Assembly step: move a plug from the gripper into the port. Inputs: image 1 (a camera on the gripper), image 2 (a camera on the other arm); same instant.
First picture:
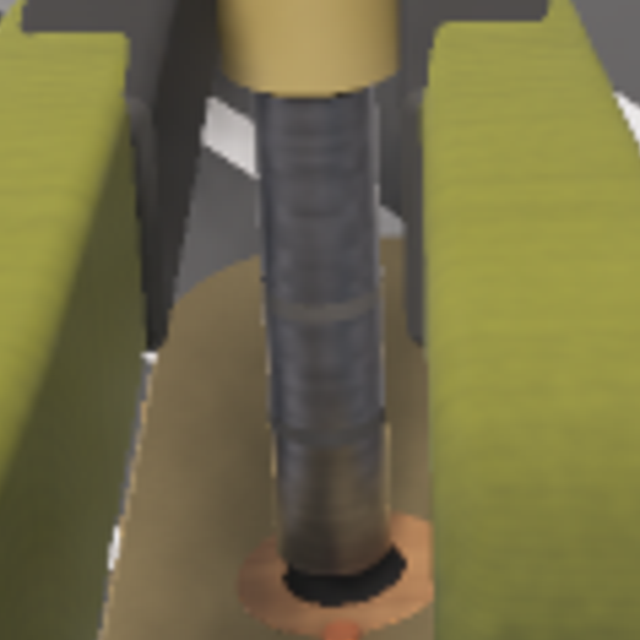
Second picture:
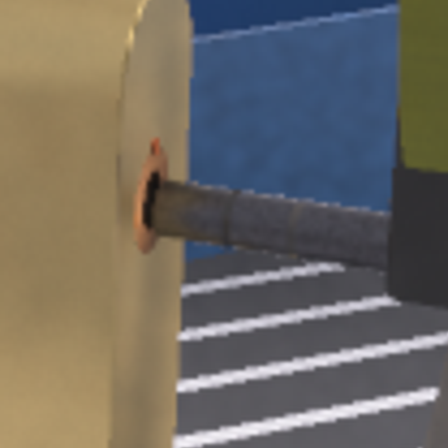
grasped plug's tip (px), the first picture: [333, 557]
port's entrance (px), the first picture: [344, 570]
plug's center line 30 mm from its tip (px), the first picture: [312, 59]
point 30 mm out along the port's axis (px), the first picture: [265, 73]
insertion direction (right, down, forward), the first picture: [0.13, 0.93, 0.35]
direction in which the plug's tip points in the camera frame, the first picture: [0.04, 0.93, 0.37]
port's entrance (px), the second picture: [151, 200]
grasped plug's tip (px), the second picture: [156, 206]
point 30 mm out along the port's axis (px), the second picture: [420, 235]
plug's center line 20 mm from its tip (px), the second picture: [327, 233]
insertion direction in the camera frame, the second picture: [-0.93, -0.14, 0.34]
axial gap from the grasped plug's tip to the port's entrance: 0.4 mm
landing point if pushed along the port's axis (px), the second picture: [153, 206]
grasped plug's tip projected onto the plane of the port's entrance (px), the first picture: [334, 562]
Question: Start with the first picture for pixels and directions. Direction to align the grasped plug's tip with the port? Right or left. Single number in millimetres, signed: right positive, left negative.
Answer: 0.5
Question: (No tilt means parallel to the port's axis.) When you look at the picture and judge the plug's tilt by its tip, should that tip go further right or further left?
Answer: The tip should go further right.
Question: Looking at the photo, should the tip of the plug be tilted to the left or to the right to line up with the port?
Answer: To the right.
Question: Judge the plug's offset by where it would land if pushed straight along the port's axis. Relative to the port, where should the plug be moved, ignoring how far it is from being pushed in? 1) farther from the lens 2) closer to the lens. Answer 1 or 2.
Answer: 2
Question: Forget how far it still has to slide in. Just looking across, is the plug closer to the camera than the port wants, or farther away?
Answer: farther away
